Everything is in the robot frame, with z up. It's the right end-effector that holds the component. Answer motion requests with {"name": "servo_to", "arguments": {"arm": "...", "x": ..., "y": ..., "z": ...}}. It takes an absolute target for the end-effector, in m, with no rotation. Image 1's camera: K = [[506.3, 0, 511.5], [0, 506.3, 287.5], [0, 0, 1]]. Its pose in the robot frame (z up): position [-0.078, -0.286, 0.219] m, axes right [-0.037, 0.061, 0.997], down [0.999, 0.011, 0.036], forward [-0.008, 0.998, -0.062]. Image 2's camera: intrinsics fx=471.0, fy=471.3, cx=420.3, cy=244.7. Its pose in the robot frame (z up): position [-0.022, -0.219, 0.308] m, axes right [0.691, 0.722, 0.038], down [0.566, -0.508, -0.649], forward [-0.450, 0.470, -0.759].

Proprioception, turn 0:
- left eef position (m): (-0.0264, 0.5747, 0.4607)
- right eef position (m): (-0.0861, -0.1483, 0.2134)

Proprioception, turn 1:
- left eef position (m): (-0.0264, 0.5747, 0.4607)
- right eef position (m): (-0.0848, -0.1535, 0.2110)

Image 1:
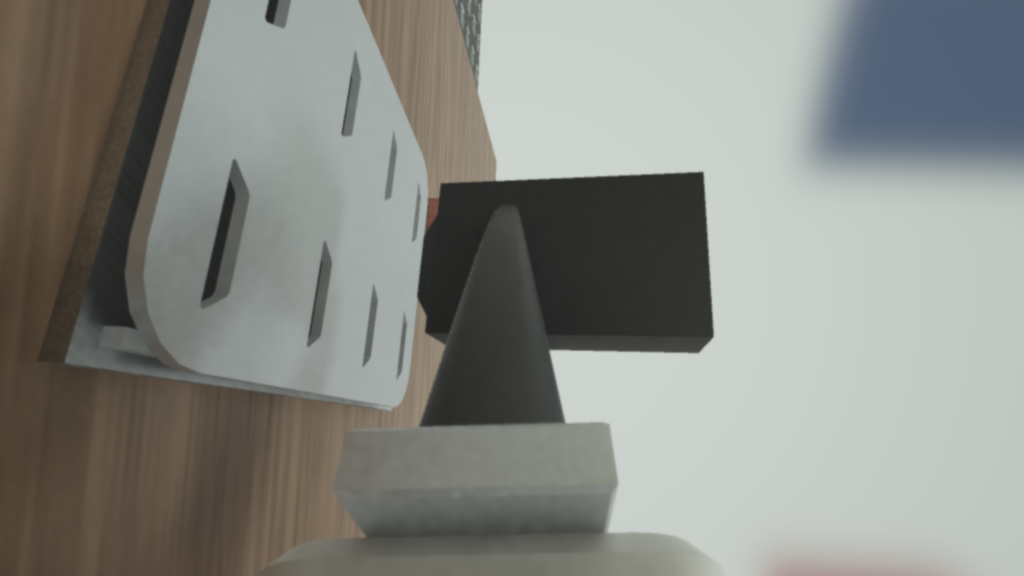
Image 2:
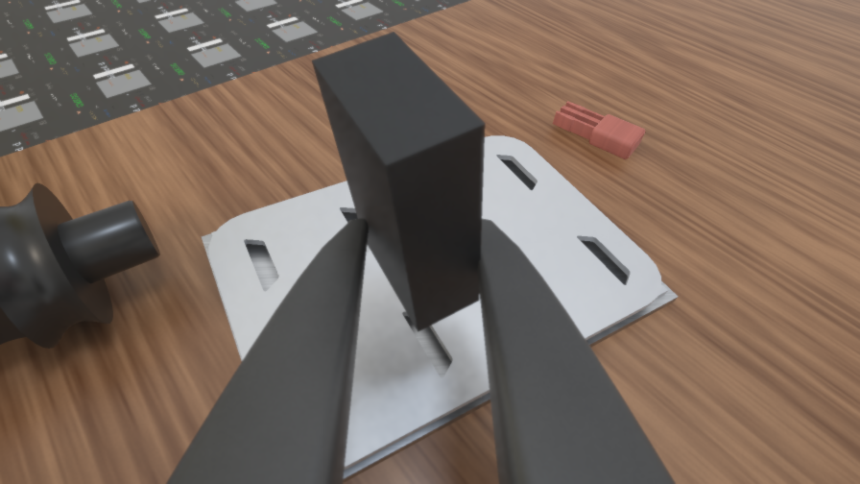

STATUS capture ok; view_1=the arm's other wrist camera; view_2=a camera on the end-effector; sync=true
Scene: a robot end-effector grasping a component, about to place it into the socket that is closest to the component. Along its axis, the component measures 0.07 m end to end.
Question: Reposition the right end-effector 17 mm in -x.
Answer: {"name": "servo_to", "arguments": {"arm": "right", "x": -0.1018, "y": -0.1535, "z": 0.2110}}
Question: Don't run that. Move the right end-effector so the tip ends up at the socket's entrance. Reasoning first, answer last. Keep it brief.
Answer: Now at (-0.0848, -0.1535, 0.2110)
Move by (0.0081, -0.0018, -0.0264)
x: -0.0848 + 0.0081 = -0.0767
y: -0.1535 - 0.0018 = -0.1553
z: 0.2110 - 0.0264 = 0.1846
Answer: {"name": "servo_to", "arguments": {"arm": "right", "x": -0.0767, "y": -0.1553, "z": 0.1846}}
